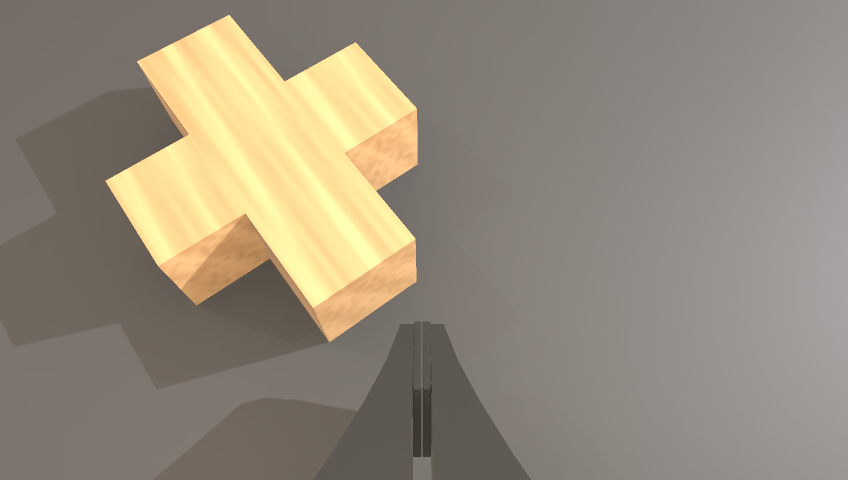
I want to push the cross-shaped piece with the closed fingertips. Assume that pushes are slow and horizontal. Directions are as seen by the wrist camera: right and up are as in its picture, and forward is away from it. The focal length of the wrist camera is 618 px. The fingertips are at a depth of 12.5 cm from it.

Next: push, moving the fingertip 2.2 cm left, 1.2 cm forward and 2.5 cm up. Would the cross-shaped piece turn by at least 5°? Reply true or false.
false

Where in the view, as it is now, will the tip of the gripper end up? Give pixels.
[324, 230]

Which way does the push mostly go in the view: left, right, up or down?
up

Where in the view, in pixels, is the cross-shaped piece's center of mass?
[277, 171]
